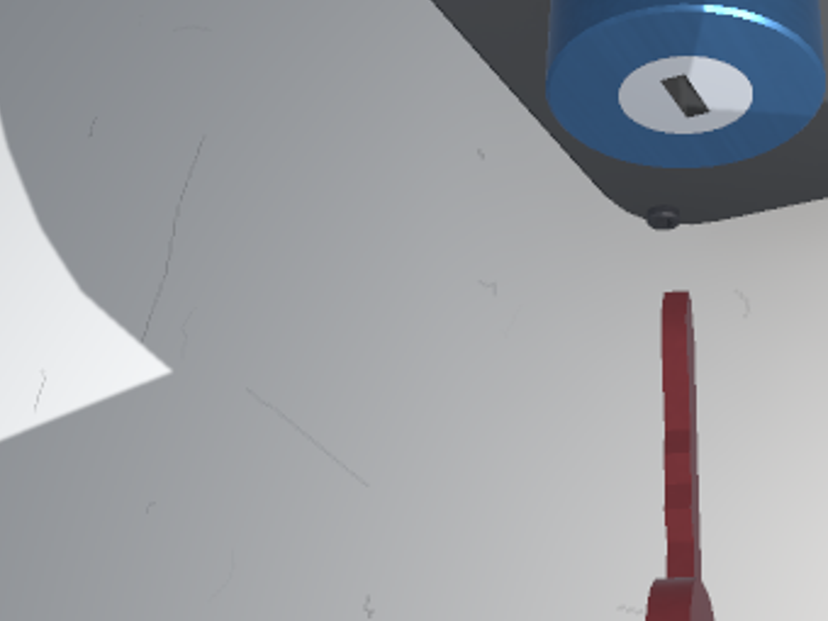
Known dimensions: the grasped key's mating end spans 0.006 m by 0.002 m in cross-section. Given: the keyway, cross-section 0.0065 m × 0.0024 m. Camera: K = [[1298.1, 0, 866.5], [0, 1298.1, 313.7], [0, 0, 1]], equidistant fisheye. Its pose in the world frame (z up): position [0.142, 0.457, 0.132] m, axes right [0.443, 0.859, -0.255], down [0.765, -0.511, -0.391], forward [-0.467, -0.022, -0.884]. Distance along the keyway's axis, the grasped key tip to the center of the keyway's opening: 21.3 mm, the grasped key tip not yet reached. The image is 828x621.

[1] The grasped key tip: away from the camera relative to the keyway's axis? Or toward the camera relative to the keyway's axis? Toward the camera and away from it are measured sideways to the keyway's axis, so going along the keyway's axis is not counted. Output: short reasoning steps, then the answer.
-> Tip at (677, 296), keyway at (685, 96)
Gap along the axis ≈ 21.3 mm
Pushed straight in, it lands at (674, 78)
Its miss has a component of 18.2 px toward the camera
Scale that way ≈ 6.54 px/mm
Offset = 18.2 / 6.54 = 2.8 mm
So: toward
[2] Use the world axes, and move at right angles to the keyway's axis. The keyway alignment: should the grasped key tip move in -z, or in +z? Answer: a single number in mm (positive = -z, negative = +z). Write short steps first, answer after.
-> Move right ≈ 1.0 mm, along [0.35, 0.86, -0.37]
Move away from the camera ≈ 2.8 mm, along [-0.14, -0.34, -0.93]
z: 1.0 × -0.37 + 2.8 × -0.93 = -3.0 mm
So: +3.0
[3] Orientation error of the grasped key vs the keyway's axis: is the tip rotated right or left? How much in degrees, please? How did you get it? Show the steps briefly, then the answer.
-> Tip at (677, 296)
20 mm back along its center line: (682, 540)
If it were straight, that would be at (684, 540)
The difference has a component of 2.3 px left
At about 13.53 px/mm, that's 2.3 / 13.53 = 0.2 mm
Its back end leans asin(0.2 / 20) = 1° that way, so its tip points right
So: right, 1°
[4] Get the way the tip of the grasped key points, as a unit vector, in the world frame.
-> [-0.92, 0.39, 0.00]
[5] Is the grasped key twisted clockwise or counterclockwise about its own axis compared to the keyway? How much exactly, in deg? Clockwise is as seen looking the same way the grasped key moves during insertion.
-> clockwise, 15°
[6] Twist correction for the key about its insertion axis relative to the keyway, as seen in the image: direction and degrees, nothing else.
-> counterclockwise 15°
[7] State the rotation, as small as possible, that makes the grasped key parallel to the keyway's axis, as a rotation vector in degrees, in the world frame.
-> [0, 0, 1]
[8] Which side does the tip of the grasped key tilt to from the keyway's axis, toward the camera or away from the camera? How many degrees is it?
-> 0°
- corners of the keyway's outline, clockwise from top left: (659, 79), (684, 73), (711, 112), (686, 117)
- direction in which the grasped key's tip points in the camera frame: [-0.07, -0.91, 0.42]
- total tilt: 1°
